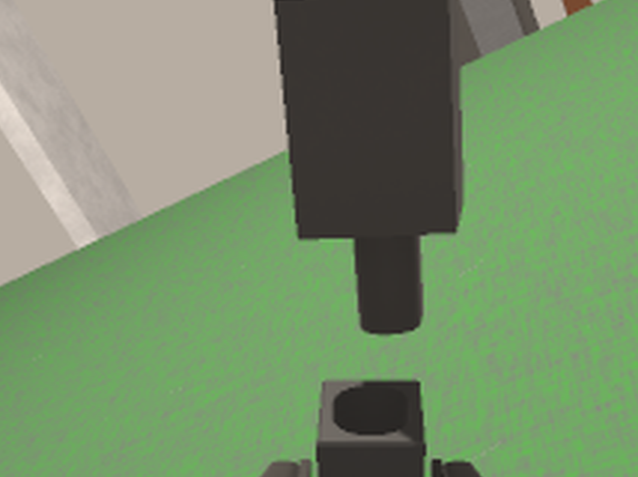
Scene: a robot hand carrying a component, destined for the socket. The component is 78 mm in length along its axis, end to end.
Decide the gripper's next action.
Tilt the component's rear end 4° to the right and 6° nearer to the camera, pivoting on its tip. Roll it 7° anticlockwise, as seen from its rear end. Shift the component 0.0027 m to the left and 0.0182 m nearer to the camera. Then guide it straight in.
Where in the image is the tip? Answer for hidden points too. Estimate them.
[392, 321]
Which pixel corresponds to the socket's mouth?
[371, 409]
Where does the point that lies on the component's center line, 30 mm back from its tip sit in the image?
[377, 89]
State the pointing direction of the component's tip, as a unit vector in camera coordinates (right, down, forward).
[0.07, 0.91, 0.41]
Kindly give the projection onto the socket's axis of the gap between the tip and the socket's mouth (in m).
0.0037 m
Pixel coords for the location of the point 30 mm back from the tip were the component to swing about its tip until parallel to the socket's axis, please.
[394, 92]
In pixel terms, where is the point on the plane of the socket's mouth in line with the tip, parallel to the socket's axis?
[391, 346]
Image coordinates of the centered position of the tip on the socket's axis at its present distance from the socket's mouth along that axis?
[371, 382]
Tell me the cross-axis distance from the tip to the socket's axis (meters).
0.0184 m
